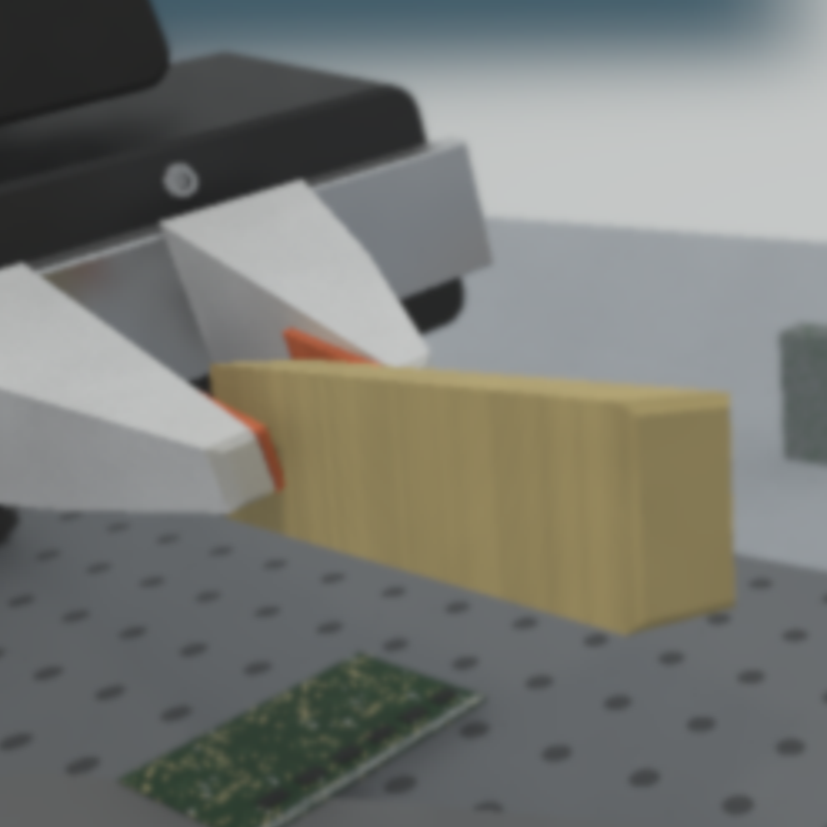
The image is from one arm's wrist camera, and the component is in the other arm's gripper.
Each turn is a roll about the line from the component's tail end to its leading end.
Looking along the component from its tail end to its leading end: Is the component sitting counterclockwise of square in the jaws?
Yes

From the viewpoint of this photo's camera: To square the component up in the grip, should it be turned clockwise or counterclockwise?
Counterclockwise

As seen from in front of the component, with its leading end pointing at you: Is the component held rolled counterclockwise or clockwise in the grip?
Clockwise
